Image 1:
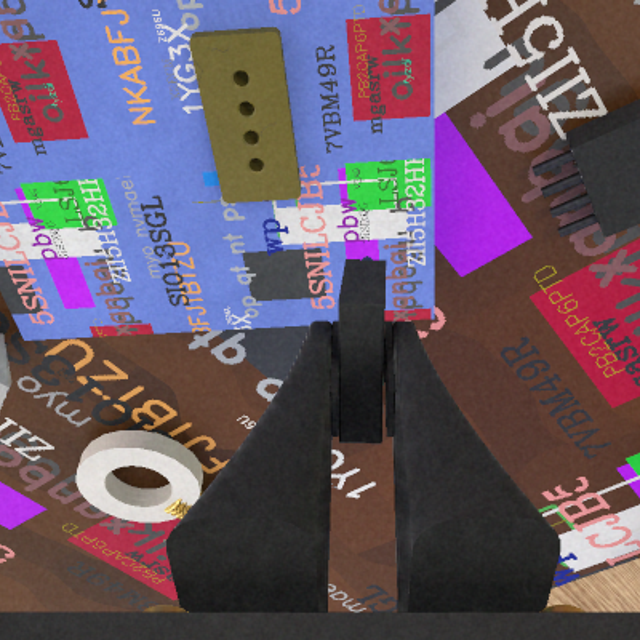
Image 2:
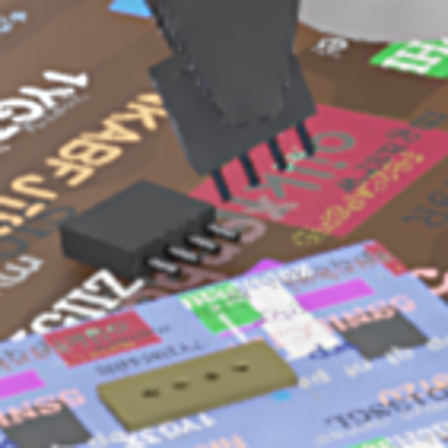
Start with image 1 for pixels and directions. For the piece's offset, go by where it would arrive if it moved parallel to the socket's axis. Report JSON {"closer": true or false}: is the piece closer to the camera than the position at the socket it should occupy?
{"closer": false}
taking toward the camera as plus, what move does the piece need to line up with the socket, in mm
+19 mm
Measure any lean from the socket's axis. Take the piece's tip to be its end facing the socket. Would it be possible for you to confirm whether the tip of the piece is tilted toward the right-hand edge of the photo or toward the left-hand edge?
It is tilted toward the right-hand edge.
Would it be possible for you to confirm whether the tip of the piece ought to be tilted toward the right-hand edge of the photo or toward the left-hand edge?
It ought to be tilted toward the left-hand edge.
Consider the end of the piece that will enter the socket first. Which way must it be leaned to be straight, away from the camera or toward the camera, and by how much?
Toward the camera, 17°
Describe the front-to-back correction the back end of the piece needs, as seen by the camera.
Leaning away from the camera
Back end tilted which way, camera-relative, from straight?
Toward the camera.
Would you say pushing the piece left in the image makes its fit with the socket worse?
No
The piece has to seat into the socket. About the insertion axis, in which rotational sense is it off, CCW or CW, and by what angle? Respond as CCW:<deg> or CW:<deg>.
CW:4
